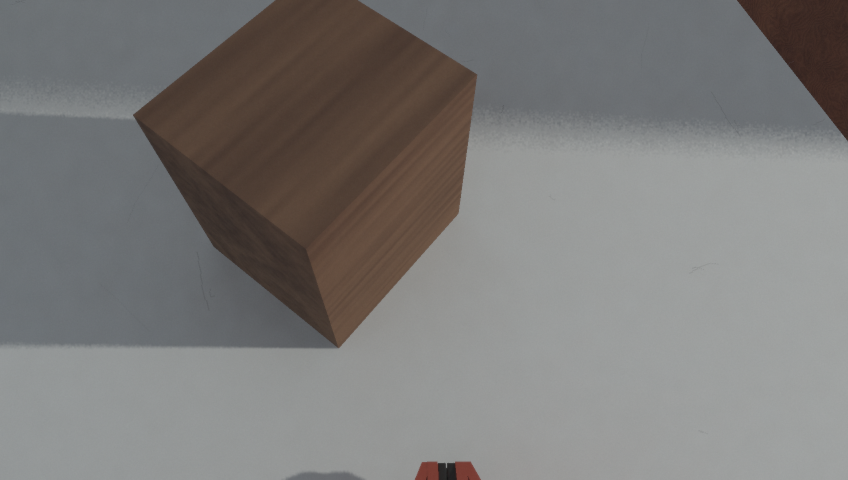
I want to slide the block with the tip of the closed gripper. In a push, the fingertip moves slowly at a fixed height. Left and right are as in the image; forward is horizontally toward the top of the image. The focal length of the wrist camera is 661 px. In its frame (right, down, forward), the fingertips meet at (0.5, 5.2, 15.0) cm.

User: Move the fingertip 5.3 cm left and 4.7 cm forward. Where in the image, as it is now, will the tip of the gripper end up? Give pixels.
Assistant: (238, 276)

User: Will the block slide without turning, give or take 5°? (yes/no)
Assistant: yes

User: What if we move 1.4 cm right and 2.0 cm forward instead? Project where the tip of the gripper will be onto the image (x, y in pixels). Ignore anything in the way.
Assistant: (503, 382)

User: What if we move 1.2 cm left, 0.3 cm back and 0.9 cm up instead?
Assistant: (393, 479)
